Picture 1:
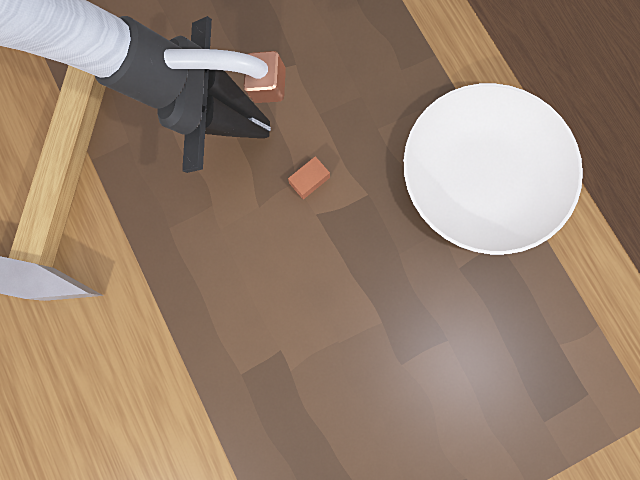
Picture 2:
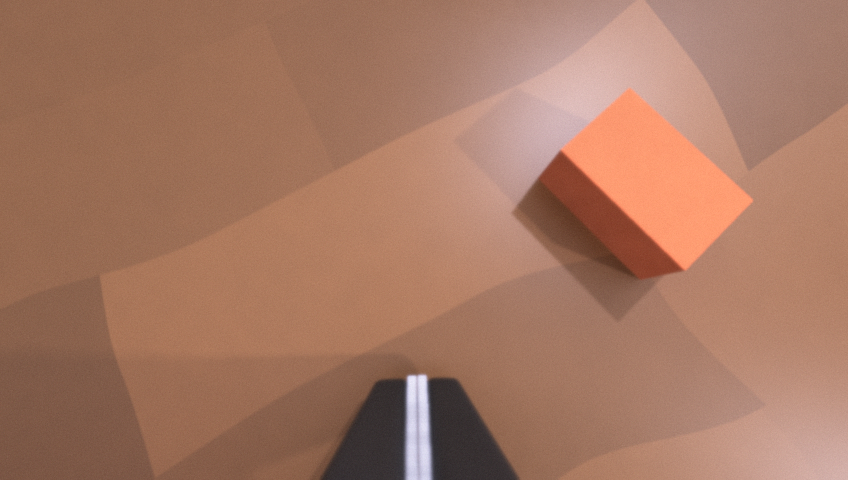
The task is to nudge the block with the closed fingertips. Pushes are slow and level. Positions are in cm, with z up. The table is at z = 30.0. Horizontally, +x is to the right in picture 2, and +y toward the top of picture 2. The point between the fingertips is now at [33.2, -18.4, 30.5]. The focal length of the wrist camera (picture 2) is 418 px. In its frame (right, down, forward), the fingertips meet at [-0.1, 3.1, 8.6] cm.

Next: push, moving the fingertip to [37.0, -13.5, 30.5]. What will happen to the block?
It slides, and turns clockwise by about 30° (seen from above).

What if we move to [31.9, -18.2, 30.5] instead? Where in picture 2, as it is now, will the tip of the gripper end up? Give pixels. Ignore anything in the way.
[353, 379]
